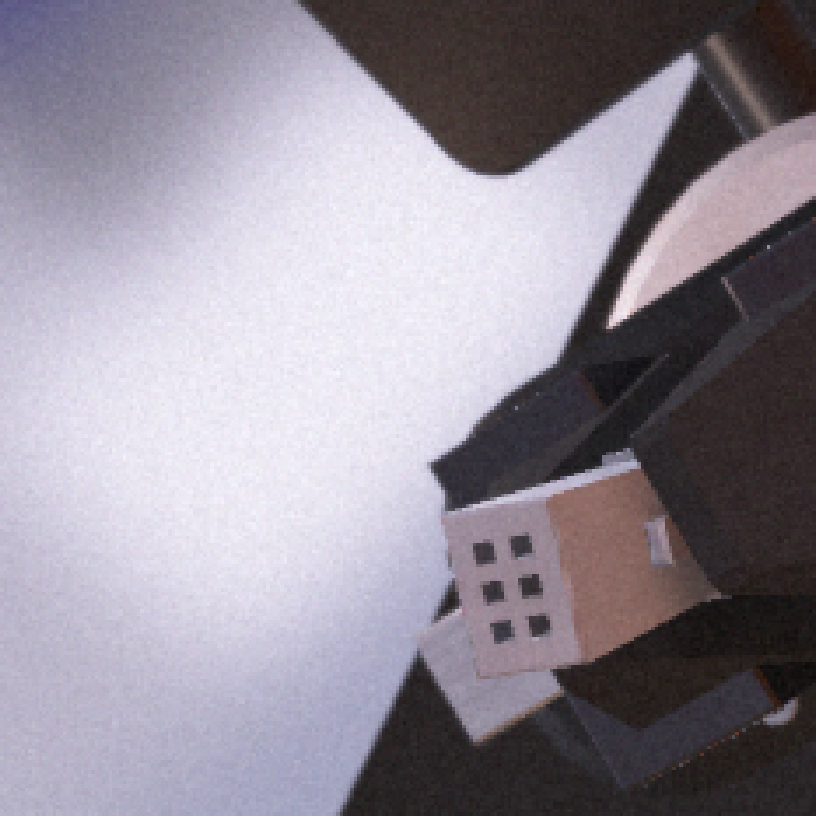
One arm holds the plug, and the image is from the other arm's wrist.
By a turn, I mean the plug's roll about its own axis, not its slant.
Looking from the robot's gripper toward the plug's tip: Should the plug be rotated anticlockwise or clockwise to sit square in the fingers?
Clockwise
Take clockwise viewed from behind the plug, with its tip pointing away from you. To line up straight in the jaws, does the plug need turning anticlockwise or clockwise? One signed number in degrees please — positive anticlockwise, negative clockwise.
-20
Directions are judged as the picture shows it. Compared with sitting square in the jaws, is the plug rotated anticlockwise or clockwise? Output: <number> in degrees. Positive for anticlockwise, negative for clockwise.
-20
